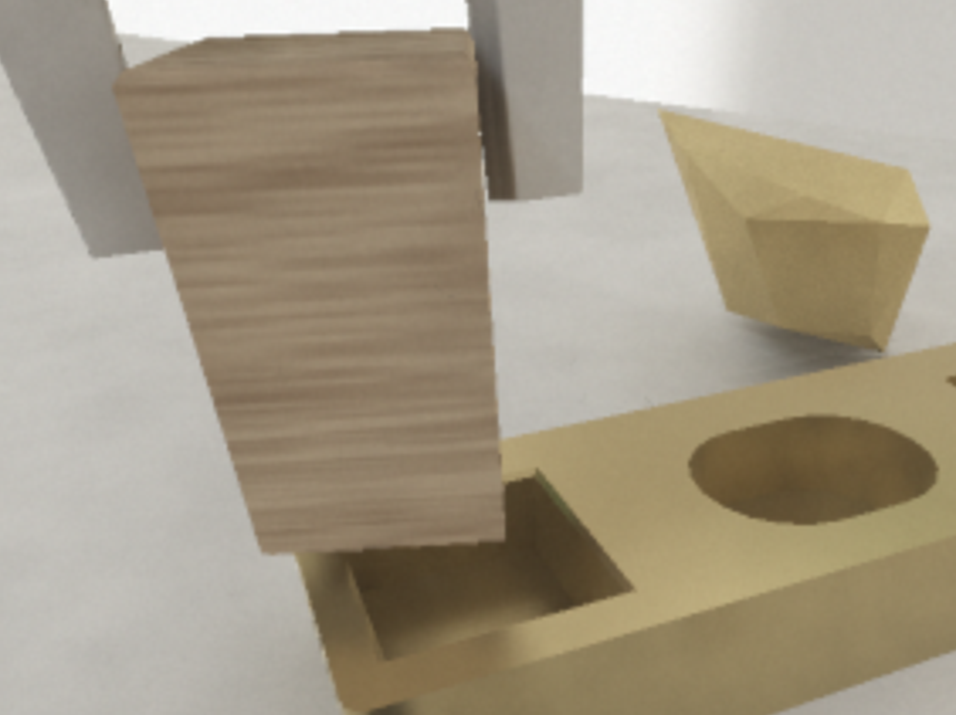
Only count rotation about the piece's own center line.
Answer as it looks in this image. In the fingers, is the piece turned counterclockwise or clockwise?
clockwise

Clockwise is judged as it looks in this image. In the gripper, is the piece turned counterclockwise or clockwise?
clockwise

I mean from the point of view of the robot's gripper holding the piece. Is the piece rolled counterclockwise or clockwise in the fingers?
clockwise
